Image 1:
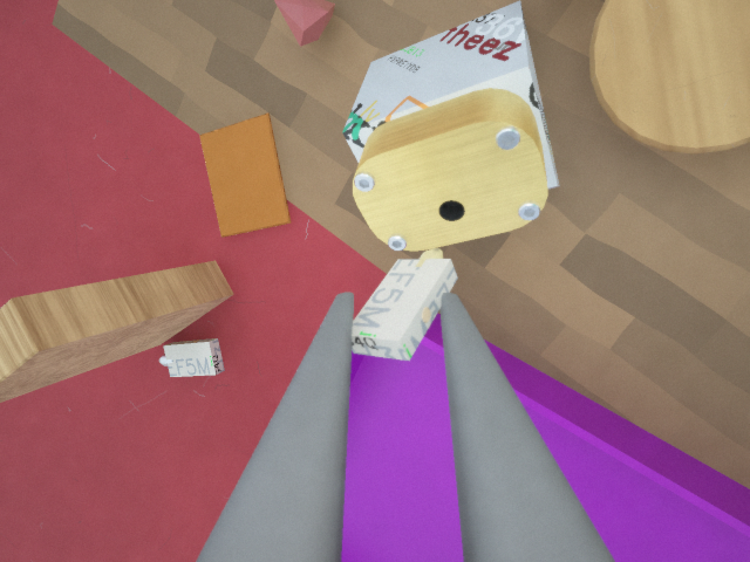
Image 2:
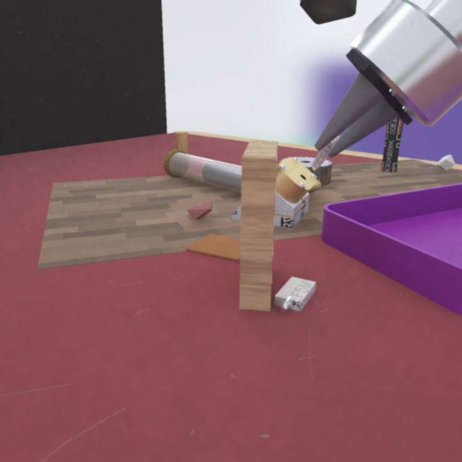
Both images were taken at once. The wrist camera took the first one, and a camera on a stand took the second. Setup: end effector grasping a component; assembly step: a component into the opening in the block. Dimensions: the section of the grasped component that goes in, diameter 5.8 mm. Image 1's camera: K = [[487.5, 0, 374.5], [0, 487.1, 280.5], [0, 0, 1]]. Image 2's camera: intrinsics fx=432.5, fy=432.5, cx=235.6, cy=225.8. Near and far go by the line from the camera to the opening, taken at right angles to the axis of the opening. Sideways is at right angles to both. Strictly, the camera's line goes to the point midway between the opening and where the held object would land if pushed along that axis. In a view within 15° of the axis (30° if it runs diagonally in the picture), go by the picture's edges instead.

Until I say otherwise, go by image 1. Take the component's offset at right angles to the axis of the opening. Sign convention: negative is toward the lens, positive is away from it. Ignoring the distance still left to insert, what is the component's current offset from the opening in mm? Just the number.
3.6
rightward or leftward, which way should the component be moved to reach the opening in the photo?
rightward
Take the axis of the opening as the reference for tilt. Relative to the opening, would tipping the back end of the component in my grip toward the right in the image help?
Yes
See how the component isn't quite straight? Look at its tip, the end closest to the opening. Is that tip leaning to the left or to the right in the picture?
Right
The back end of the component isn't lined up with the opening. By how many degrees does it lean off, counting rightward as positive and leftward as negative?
-19°
